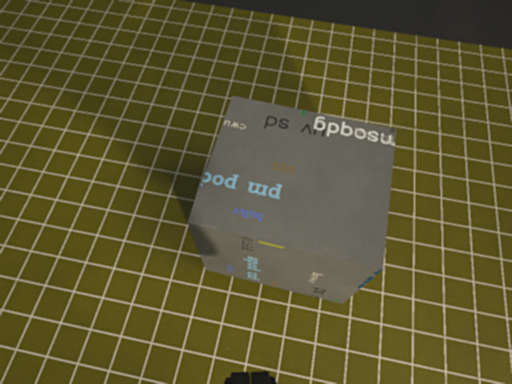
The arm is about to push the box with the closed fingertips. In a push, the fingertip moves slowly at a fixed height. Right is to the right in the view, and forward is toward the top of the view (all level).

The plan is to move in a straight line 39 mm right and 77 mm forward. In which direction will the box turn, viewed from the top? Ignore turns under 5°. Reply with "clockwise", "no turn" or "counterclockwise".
counterclockwise

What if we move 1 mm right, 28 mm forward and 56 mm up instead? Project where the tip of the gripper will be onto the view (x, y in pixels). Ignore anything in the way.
(253, 271)

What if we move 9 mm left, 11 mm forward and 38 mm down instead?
(231, 357)

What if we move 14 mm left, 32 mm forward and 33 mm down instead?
(221, 311)

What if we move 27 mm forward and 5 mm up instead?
(250, 307)
